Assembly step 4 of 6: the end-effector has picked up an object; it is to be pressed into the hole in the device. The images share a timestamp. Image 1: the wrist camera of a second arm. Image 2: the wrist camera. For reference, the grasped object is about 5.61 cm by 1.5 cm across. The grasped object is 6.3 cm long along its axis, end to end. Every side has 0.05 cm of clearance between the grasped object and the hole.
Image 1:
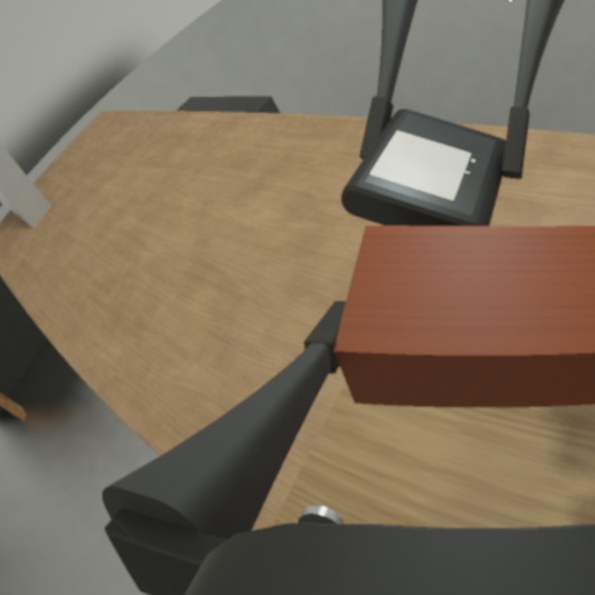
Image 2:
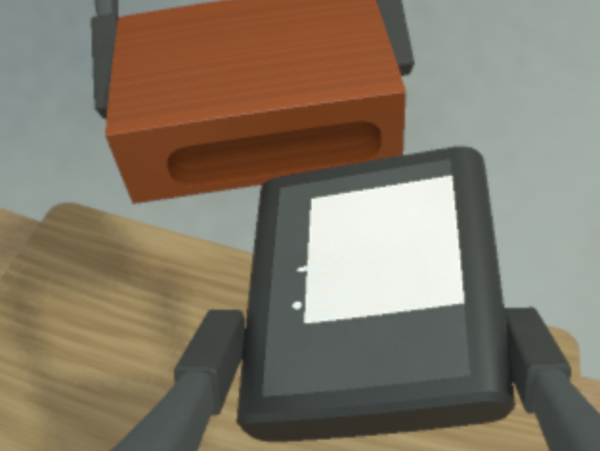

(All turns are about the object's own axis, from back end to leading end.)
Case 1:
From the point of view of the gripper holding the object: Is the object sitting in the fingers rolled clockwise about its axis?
No
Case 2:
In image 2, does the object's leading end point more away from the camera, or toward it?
Away
